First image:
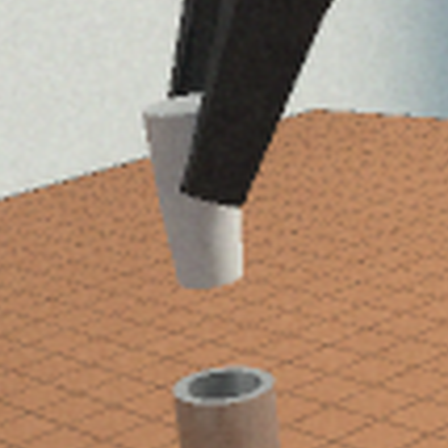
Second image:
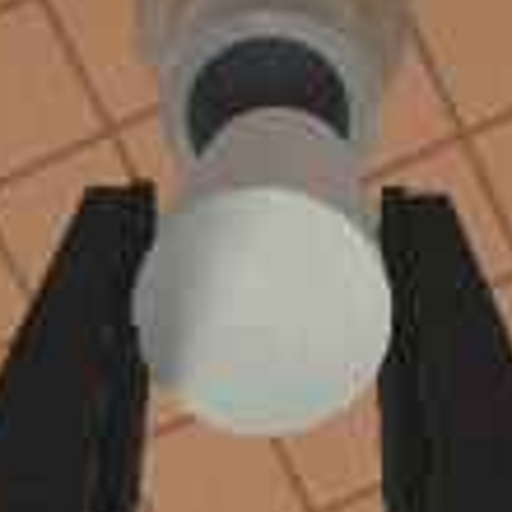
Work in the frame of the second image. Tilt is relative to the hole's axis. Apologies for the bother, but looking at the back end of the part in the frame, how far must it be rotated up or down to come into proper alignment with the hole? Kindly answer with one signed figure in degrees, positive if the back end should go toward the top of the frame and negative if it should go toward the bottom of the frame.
-3°
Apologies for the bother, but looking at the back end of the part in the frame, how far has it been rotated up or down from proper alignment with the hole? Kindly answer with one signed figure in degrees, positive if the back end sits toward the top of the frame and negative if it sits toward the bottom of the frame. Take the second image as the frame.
+3°
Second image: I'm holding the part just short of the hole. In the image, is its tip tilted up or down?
Down
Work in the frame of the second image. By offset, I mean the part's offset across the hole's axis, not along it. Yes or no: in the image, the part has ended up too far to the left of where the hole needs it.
No
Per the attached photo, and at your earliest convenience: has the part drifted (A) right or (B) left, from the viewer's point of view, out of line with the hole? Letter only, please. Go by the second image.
A
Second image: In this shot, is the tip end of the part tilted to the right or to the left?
It's tilted to the right.
